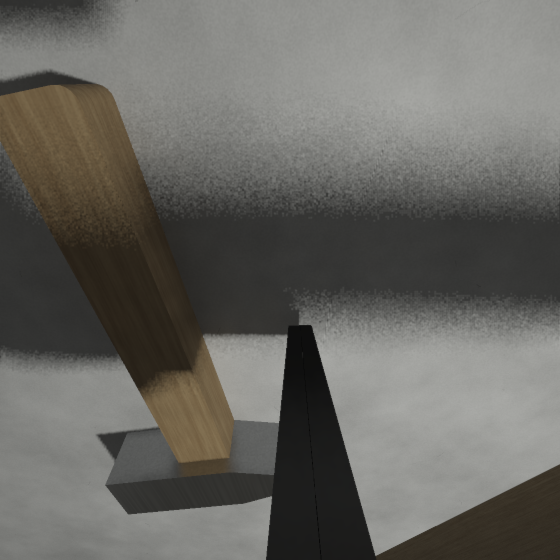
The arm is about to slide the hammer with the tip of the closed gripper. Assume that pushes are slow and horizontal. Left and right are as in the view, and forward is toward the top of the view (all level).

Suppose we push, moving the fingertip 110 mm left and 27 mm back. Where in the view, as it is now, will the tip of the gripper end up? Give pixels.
(81, 377)

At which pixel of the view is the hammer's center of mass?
(203, 454)

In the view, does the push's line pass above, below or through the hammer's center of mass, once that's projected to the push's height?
Above it

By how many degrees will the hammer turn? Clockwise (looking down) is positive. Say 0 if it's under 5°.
-46

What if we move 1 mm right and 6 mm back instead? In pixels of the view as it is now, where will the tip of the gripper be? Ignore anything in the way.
(301, 345)

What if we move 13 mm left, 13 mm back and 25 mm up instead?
(271, 397)

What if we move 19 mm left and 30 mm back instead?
(261, 381)

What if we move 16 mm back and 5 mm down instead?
(298, 354)

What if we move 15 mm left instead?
(268, 335)
